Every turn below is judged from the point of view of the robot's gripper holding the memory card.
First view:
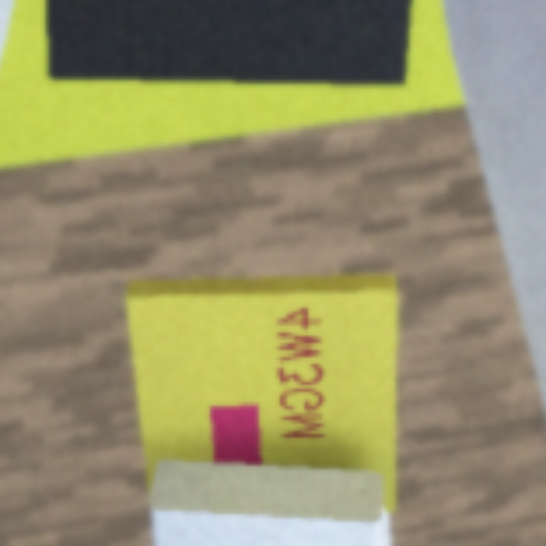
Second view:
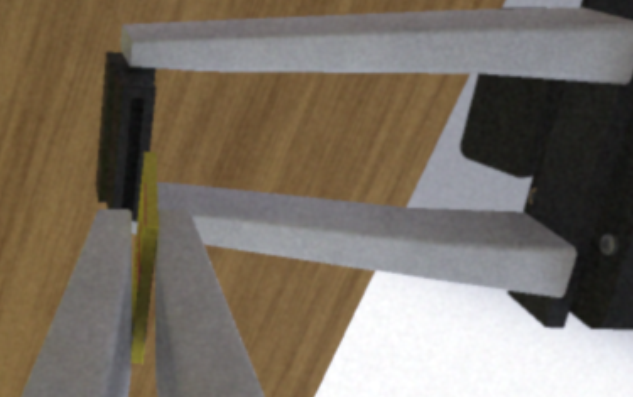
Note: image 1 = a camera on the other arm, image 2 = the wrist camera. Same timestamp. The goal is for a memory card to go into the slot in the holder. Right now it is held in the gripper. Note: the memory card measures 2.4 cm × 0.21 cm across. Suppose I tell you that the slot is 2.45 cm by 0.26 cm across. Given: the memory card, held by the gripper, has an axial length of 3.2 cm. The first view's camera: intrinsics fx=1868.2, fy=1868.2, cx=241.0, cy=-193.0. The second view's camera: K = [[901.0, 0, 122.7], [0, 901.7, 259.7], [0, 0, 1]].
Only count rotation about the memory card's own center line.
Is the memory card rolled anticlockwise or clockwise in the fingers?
clockwise
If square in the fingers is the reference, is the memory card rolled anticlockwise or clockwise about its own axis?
clockwise
